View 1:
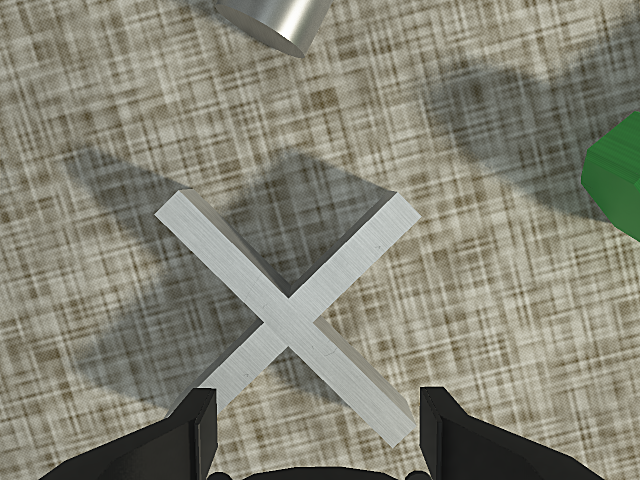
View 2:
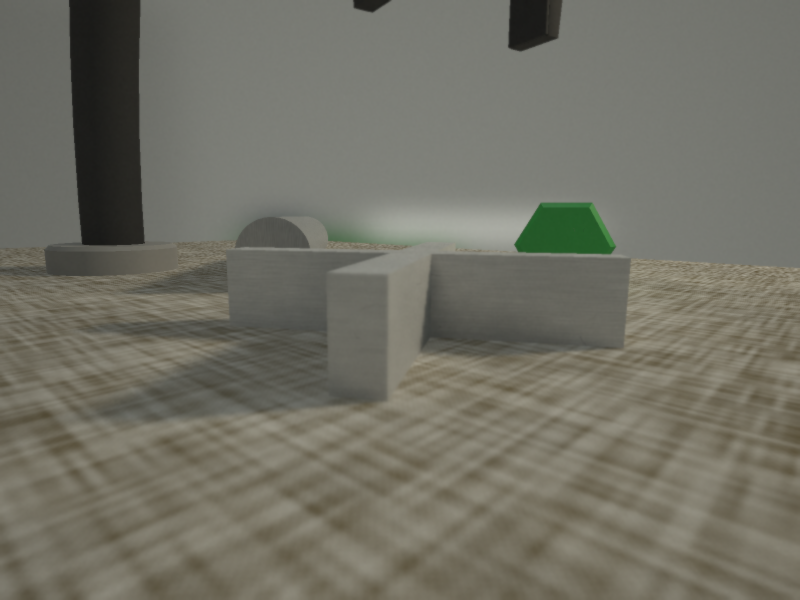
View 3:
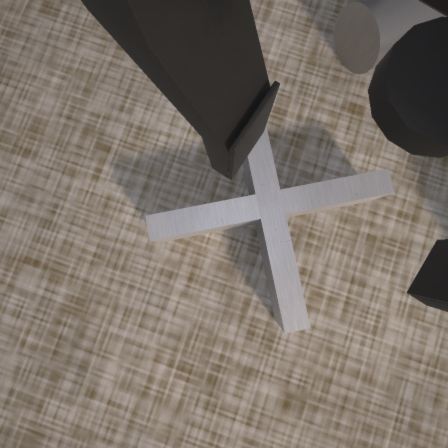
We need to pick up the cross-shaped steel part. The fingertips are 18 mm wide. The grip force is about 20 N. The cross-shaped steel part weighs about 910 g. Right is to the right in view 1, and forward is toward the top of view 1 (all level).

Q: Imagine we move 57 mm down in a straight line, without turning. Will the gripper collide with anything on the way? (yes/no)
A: no
